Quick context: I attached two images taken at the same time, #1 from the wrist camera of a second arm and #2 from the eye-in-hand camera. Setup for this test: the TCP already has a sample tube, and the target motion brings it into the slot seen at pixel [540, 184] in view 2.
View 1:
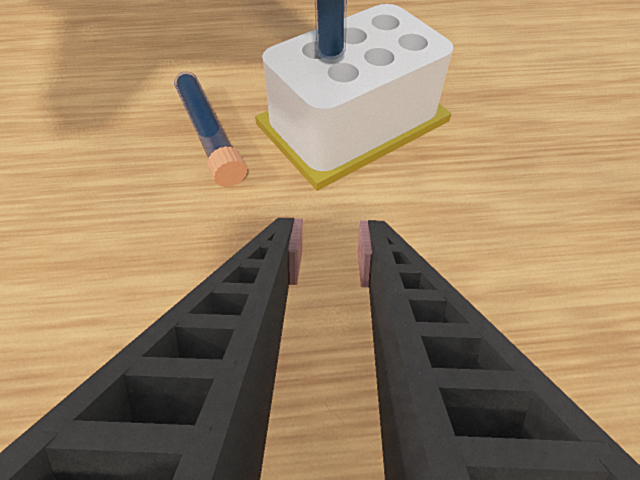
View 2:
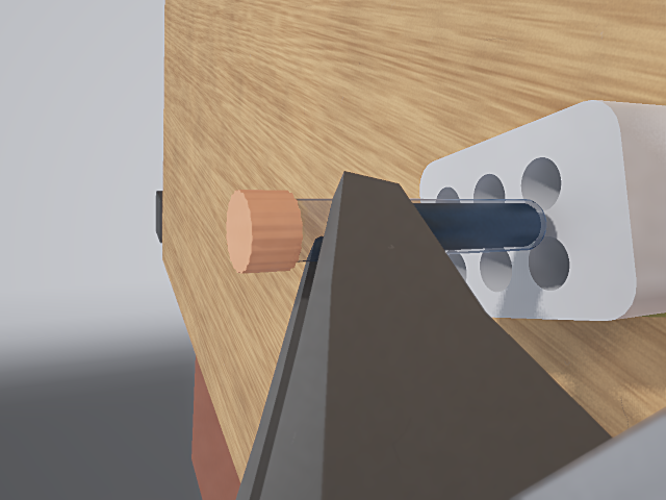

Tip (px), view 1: (331, 51)
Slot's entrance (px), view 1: (343, 72)
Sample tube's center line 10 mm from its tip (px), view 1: (330, 25)
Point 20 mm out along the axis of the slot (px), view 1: (346, 17)
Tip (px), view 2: (528, 224)
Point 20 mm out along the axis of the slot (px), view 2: (460, 185)
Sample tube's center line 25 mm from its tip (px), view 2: (428, 227)
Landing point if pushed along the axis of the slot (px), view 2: (542, 224)
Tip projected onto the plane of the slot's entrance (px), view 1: (331, 60)
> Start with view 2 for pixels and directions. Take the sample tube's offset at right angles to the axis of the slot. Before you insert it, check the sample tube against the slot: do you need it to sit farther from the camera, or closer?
Farther
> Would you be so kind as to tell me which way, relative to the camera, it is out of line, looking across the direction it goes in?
Toward the camera
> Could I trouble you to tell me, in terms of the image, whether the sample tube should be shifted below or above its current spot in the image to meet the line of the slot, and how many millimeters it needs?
Above, 8.1 mm
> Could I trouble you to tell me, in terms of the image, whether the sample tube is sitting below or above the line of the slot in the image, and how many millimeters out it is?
Below, 8.1 mm
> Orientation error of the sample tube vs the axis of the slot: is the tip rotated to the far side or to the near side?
Far side
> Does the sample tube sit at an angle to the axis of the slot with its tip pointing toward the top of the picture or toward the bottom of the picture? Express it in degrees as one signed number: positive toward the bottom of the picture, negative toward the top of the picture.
1
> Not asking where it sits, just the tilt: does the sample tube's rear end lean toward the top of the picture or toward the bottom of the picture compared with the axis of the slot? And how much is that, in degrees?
1 degree up
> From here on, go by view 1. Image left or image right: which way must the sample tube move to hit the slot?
Image right
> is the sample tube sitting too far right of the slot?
no
